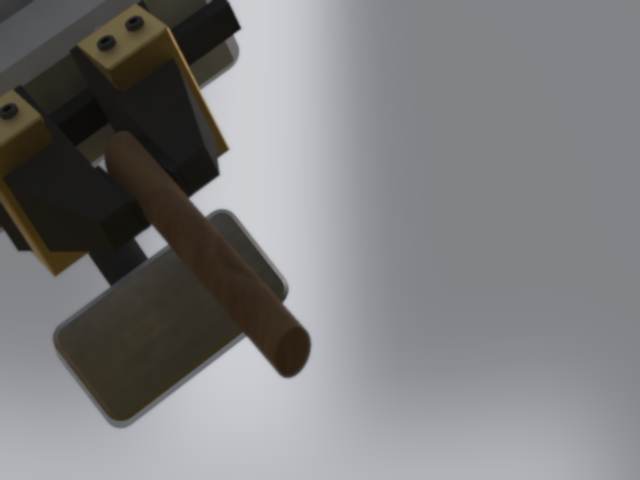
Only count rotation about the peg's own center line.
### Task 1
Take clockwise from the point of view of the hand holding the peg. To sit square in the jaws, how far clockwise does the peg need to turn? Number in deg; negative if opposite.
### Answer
17
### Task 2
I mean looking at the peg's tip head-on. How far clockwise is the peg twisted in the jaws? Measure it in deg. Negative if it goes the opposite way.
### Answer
17
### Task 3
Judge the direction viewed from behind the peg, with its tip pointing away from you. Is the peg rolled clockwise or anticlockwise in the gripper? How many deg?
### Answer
17° anticlockwise
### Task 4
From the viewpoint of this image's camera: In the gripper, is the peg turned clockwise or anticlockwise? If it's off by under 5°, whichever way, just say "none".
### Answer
clockwise
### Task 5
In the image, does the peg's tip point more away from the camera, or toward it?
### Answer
toward
